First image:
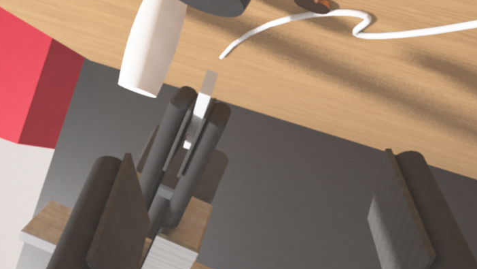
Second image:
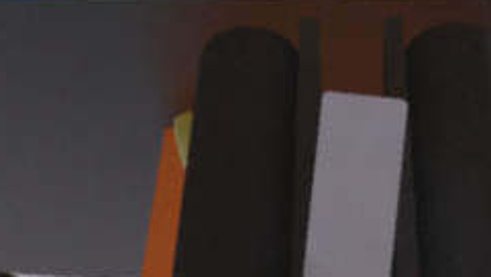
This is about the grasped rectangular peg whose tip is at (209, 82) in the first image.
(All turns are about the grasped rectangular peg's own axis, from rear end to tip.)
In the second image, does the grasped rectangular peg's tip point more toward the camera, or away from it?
Away

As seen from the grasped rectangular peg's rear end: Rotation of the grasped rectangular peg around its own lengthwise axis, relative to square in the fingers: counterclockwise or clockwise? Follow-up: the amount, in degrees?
6.9° clockwise

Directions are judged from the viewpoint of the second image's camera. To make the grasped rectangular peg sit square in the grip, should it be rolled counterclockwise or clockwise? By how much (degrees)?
6.9° counterclockwise
